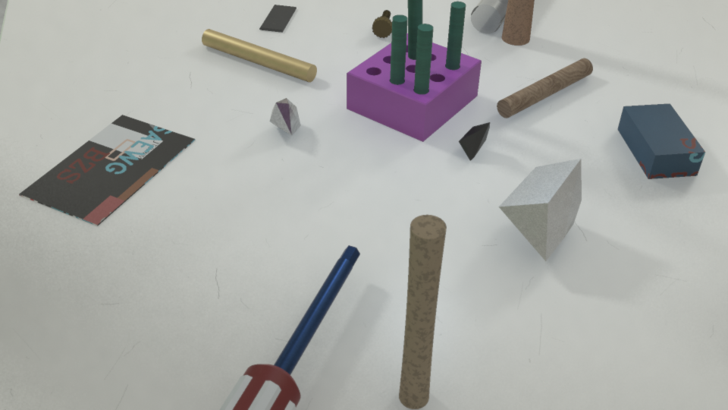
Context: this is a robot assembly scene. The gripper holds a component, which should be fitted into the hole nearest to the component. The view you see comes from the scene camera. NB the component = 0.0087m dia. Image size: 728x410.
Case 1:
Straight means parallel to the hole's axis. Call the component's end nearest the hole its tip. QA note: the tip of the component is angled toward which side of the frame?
Right
